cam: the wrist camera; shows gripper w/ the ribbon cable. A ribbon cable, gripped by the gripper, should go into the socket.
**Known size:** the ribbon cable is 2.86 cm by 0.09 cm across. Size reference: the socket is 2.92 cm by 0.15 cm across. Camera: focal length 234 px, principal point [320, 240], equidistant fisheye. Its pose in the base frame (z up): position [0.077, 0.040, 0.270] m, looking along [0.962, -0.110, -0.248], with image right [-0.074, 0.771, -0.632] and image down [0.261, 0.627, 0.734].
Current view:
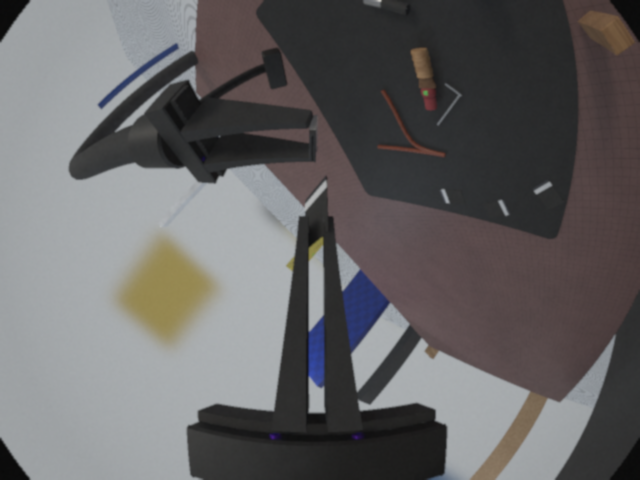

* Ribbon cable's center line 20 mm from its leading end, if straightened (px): [313, 215]
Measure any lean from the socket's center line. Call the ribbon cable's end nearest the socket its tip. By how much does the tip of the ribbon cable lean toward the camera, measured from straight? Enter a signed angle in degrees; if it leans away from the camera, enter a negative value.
-7.9°
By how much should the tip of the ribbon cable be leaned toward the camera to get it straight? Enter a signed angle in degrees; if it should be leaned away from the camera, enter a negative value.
7.9°
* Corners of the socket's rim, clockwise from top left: [311, 135], [313, 135], [313, 161], [311, 161]
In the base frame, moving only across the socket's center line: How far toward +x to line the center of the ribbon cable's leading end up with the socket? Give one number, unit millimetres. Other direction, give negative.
5
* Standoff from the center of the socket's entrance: 40 mm
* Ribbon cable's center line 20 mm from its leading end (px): [315, 213]
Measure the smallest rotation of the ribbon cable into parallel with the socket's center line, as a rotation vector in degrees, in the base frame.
[3, 7, -4]
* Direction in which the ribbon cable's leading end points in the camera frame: [-0.01, -0.88, 0.48]
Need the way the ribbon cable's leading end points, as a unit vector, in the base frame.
[0.23, -0.61, -0.76]
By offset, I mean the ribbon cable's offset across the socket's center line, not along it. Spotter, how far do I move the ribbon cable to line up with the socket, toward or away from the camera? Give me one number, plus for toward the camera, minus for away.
-5 mm
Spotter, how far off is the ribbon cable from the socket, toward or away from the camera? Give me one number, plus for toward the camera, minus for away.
+5 mm
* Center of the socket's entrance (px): [312, 149]
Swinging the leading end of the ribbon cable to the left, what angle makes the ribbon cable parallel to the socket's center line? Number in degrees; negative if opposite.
-2.6
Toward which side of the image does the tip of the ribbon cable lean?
Left
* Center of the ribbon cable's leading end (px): [315, 188]
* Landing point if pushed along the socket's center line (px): [318, 145]
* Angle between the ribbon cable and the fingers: 0.0°
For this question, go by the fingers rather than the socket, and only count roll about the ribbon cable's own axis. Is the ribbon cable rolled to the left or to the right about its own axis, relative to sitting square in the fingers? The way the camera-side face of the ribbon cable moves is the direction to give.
Right
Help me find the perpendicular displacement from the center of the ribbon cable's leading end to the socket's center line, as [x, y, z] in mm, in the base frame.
[5.3, -3.3, 3.0]
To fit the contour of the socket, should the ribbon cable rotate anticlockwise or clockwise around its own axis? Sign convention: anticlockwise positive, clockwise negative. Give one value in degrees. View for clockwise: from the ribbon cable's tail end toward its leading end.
28.6
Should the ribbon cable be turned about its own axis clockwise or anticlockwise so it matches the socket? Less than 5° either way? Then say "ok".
Anticlockwise
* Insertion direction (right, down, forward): [0.05, -0.93, 0.35]
